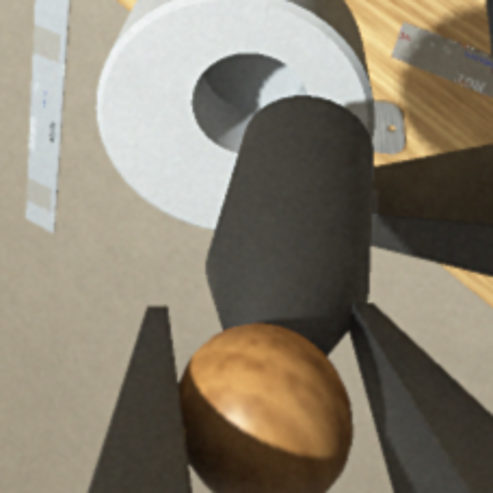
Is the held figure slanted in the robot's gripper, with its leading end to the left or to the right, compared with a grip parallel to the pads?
Right

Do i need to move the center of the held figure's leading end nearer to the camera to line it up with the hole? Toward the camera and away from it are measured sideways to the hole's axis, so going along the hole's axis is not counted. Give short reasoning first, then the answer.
Leading end at [306, 150], hole at [249, 105]
Gap along the axis ≈ 21.5 mm
Pushed straight in, it lands at [305, 100]
Its miss has a component of 7.8 px nearer to the camera
Scale that way ≈ 4.01 px/mm
Offset = 7.8 / 4.01 = 1.9 mm
Final answer: No

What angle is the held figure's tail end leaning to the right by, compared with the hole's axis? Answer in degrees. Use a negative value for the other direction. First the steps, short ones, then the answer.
Leading end at [306, 150]
50 mm back along its center line: [276, 331]
If it were straight, that would be at [311, 329]
The difference has a component of 35.3 px to the left
At about 7.2 px/mm, that's 35.3 / 7.2 = 4.9 mm
Its tail end leans asin(4.9 / 50) = 6° that way, so its leading end points to the right
Final answer: -6

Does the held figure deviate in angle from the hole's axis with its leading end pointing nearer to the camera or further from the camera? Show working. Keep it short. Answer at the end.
Leading end at [306, 150]
50 mm back along its center line: [276, 331]
If it were straight, that would be at [311, 329]
The difference has a component of 7.4 px further from the camera
At about 5.41 px/mm, that's 7.4 / 5.41 = 1.4 mm
Its tail end leans asin(1.4 / 50) = 2° that way, so its leading end points nearer to the camera
Final answer: Nearer
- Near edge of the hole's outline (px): [250, 52]
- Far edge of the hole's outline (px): [248, 155]
